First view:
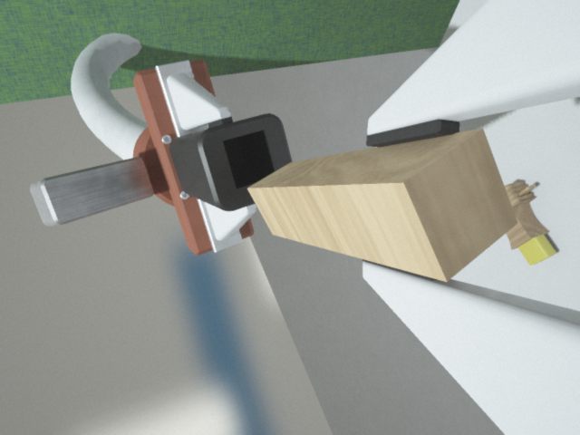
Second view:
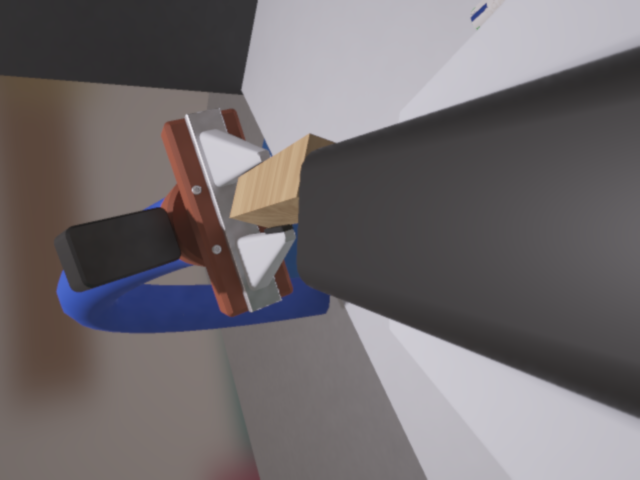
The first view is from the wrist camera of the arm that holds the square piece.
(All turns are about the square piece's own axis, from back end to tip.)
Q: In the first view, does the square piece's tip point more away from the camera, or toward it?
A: Away
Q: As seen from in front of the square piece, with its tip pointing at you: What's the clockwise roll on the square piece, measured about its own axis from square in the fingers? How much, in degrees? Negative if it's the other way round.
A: +31
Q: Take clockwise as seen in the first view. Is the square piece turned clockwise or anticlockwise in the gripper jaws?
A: Anticlockwise
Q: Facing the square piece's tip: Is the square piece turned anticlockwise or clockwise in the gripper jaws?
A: Clockwise
